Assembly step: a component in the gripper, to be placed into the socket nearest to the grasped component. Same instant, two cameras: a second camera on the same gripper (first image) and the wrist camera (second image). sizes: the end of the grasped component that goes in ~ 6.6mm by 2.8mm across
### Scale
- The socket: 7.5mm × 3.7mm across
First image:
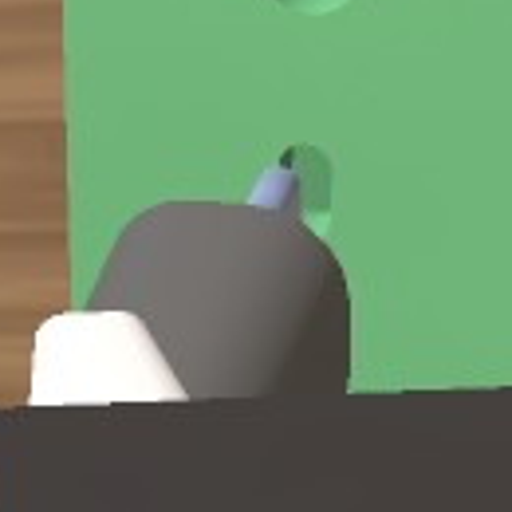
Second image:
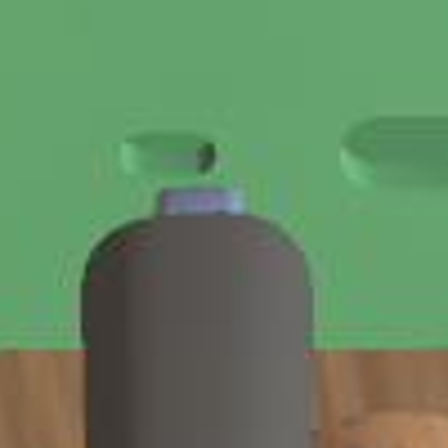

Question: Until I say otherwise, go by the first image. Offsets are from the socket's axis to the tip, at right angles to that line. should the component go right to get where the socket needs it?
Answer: yes

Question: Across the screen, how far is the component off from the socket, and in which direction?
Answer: 0.9 mm to the left

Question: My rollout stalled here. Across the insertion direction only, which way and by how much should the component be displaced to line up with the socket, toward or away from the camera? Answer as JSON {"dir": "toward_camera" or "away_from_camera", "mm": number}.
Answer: {"dir": "away_from_camera", "mm": 2.1}

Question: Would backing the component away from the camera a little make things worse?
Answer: No

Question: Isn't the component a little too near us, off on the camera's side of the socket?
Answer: Yes
